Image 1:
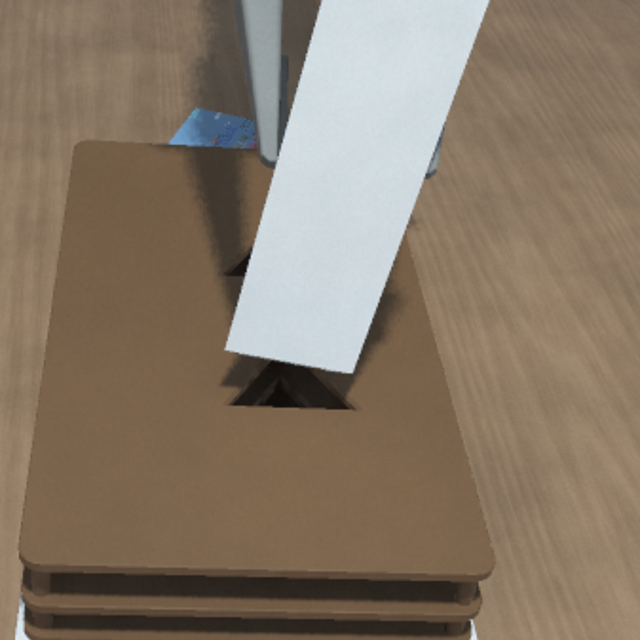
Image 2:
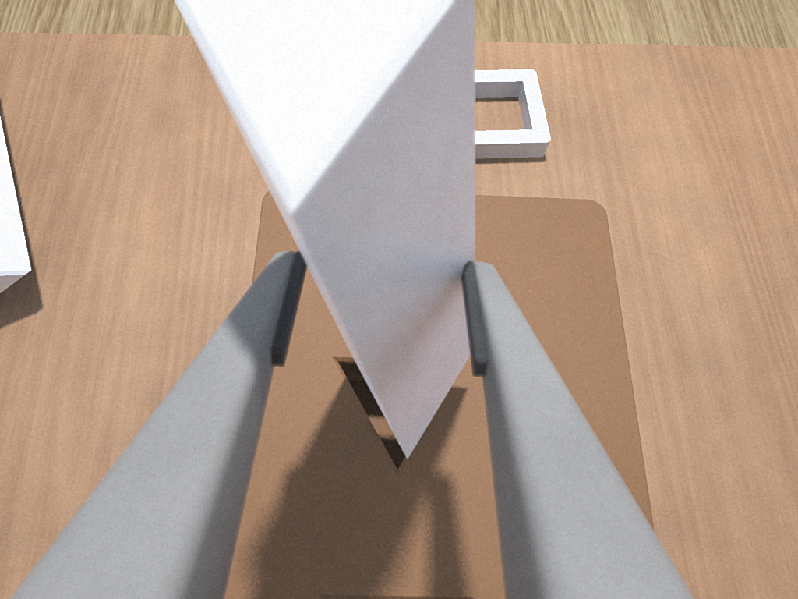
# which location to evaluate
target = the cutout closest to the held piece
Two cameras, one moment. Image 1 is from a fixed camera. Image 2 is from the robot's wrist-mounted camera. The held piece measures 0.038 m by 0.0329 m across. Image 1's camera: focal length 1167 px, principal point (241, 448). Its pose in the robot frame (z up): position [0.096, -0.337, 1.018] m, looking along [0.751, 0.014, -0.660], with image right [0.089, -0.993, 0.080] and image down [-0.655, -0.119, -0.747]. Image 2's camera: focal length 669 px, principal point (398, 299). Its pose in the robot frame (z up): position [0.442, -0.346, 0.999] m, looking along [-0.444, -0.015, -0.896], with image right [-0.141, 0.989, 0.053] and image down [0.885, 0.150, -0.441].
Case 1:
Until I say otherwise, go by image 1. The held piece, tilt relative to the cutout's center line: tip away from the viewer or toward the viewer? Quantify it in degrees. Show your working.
If it were straight, the held piece would be seen about 54° from end-on
It's seen about 58° from end-on
Its back end leans 58 - 54 = 4° away from the viewer, so its tip points toward the viewer
Answer: toward, 4°
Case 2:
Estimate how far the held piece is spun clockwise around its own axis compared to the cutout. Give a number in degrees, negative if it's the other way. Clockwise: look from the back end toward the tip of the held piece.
2
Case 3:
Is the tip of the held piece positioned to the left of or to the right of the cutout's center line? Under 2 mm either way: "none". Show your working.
Tip at (286, 343), cutout at (290, 382)
Gap along the axis ≈ 13.7 mm
Pushed straight in, it lands at (281, 380)
Its miss has a component of 9.0 px to the left
Scale that way ≈ 3.3 px/mm
Offset = 9.0 / 3.3 = 2.7 mm
Answer: left
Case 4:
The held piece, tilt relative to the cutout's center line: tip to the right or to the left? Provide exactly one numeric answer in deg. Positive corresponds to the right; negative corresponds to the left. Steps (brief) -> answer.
Tip at (286, 343)
50 mm back along its center line: (333, 193)
If it were straight, that would be at (305, 192)
The difference has a component of 28.0 px to the right
At about 3.73 px/mm, that's 28.0 / 3.73 = 7.5 mm
Its back end leans asin(7.5 / 50) = 9° that way, so its tip points to the left
Answer: -9
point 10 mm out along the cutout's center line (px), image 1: (293, 355)
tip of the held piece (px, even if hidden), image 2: (410, 383)
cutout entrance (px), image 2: (398, 395)
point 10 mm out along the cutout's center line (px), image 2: (400, 385)
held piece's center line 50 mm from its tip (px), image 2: (390, 316)
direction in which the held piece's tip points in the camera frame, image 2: [0.10, 0.41, 0.91]
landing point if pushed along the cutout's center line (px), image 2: (407, 398)
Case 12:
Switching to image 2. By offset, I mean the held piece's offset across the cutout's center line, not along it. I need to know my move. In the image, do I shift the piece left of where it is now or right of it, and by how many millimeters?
Left of it, 2.7 mm
